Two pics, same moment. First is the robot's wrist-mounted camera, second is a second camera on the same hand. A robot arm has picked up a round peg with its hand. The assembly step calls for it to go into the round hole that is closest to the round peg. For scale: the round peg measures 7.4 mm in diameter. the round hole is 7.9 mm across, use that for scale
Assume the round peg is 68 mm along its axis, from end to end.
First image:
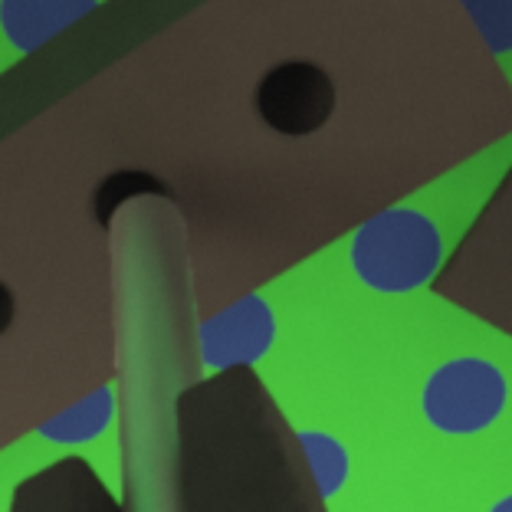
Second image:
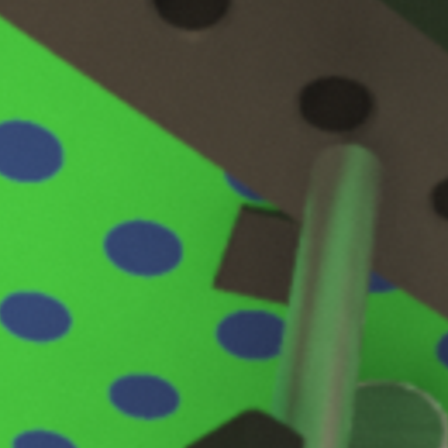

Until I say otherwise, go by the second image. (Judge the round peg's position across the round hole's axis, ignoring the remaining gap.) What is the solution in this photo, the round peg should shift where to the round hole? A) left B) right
A

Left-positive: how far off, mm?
-1.5 mm

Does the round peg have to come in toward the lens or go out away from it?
in

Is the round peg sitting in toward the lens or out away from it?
out

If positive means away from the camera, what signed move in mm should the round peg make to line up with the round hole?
-1.0 mm

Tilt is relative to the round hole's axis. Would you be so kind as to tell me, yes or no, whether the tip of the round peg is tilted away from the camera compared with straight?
No

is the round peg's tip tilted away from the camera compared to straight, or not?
no

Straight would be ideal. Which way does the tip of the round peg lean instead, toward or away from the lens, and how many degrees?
Toward the lens, 2.4°

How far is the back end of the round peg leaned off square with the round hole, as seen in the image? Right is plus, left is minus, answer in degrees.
-5.5°

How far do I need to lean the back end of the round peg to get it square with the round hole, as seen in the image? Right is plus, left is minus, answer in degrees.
5.5°
